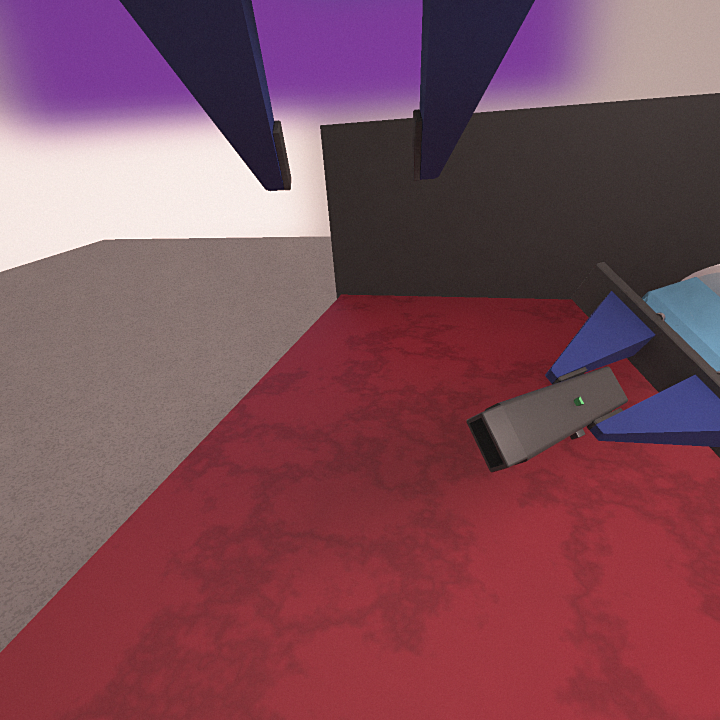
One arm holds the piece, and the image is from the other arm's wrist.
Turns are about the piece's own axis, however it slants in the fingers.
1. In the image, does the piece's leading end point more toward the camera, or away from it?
Toward

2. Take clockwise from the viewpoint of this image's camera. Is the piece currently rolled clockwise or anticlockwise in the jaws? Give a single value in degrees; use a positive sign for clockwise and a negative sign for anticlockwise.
+16
